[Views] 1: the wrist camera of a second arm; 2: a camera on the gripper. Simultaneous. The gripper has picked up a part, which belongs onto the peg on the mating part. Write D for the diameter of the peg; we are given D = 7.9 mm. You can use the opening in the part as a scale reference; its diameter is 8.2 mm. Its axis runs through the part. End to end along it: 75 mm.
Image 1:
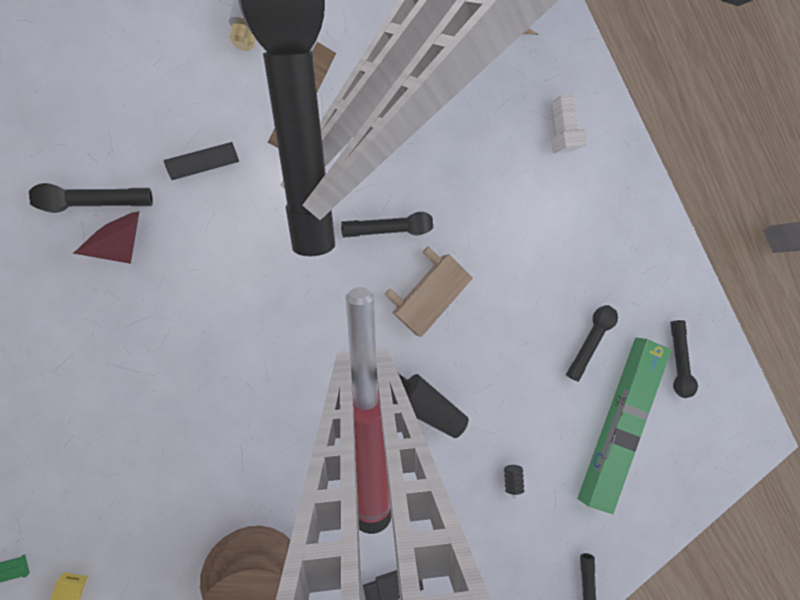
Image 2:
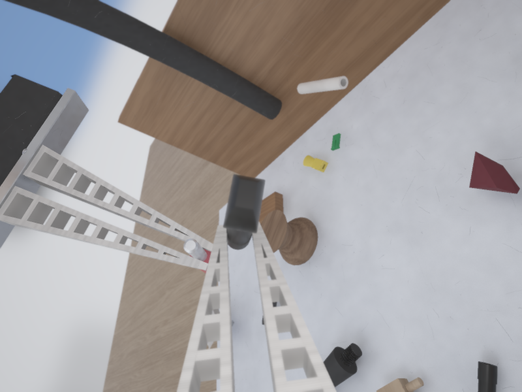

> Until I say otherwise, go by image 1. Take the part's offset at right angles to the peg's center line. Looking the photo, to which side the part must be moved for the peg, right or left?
Right

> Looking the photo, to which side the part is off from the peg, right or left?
Left

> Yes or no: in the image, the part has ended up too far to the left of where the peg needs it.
Yes

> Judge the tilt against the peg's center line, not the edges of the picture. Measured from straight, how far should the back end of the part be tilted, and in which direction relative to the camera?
3°, toward the camera

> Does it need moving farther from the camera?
No.
